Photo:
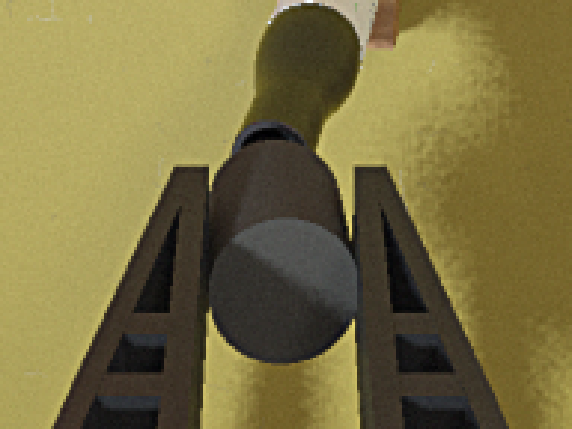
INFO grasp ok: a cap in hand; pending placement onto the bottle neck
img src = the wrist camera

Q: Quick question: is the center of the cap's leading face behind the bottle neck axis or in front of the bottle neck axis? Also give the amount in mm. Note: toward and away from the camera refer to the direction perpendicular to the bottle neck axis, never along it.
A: 2.3 mm in front

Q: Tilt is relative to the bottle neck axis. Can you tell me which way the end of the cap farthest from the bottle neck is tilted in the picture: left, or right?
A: Right

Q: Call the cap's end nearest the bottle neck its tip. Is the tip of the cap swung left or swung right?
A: It's swung left.
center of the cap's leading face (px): (274, 203)
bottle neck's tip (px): (270, 160)
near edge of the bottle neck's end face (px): (283, 123)
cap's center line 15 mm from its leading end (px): (280, 264)
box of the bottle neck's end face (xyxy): [231, 120, 310, 199]
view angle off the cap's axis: 26.0°
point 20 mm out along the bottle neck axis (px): (245, 227)
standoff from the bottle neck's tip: 16.0 mm
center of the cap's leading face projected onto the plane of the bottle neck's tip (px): (291, 151)
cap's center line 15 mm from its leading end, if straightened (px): (253, 261)
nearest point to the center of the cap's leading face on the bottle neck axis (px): (250, 212)
